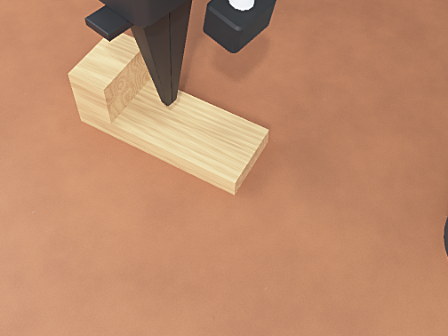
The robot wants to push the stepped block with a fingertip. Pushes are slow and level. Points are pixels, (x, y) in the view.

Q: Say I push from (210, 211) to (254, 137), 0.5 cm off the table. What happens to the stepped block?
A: It slides, and turns counterclockwise by about 30° (seen from above).
